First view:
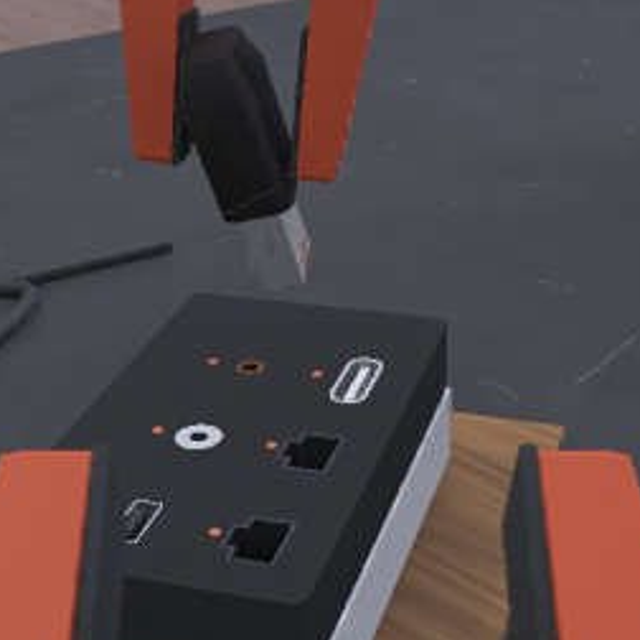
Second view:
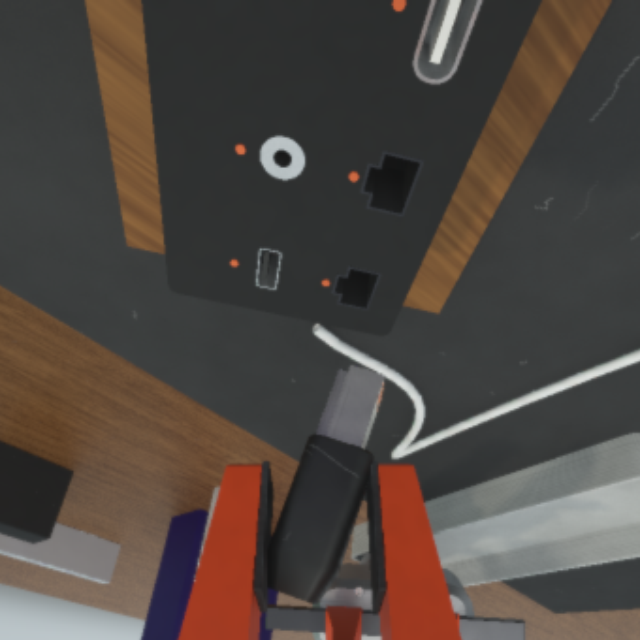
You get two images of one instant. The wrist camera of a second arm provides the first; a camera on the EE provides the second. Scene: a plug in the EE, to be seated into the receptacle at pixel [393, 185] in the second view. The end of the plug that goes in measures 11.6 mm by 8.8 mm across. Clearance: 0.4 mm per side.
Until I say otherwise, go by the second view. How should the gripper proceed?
Tilt the plug's rear end 14° right and 12° towards the camera, pivoting on its leading end. Roll it 11° clockwise, as seen from its rear end. Move the plug 2.4 mm right and 10.9 mm towards the camera. Then guide it straight in.
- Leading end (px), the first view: (288, 268)
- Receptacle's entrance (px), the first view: (313, 452)
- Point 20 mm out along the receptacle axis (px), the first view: (311, 360)
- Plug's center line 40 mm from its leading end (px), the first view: (214, 58)
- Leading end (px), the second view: (367, 381)
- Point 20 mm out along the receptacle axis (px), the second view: (389, 251)
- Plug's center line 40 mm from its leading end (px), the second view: (297, 583)
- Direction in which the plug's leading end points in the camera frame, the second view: [0.33, -0.91, 0.25]
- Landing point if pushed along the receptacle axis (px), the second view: (379, 228)
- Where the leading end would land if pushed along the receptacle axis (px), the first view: (296, 482)

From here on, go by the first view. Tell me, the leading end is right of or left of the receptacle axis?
Left
